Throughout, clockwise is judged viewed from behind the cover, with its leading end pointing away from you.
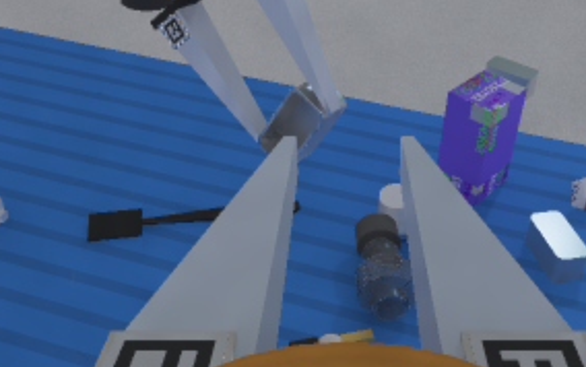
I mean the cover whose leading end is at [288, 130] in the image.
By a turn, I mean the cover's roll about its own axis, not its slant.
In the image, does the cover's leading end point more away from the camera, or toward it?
Toward
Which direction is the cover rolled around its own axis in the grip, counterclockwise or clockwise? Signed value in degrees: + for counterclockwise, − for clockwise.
-18.8
